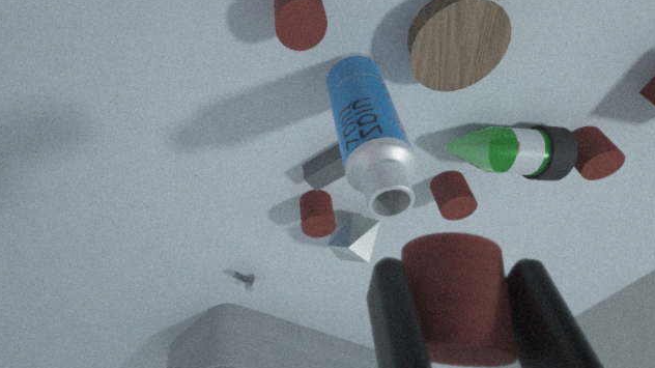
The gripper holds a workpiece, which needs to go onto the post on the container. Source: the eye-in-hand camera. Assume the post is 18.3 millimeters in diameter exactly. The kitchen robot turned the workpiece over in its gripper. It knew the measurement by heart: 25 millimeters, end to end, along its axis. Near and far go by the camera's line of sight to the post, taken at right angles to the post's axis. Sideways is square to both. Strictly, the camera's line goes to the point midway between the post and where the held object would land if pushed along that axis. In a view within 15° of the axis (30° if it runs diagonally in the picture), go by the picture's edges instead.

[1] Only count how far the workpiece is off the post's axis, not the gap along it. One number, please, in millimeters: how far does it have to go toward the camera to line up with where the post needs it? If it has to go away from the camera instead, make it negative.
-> -28.7 mm
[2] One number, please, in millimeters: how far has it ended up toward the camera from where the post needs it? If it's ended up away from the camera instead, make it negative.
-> +28.7 mm
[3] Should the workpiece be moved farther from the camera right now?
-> Yes
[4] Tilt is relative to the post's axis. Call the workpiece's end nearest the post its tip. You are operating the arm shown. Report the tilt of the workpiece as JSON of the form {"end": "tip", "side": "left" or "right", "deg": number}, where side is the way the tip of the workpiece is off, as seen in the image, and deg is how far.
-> {"end": "tip", "side": "right", "deg": 15.2}
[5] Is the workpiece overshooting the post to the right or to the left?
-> right
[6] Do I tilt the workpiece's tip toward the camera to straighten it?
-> No.
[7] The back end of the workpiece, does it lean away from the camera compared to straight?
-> Yes
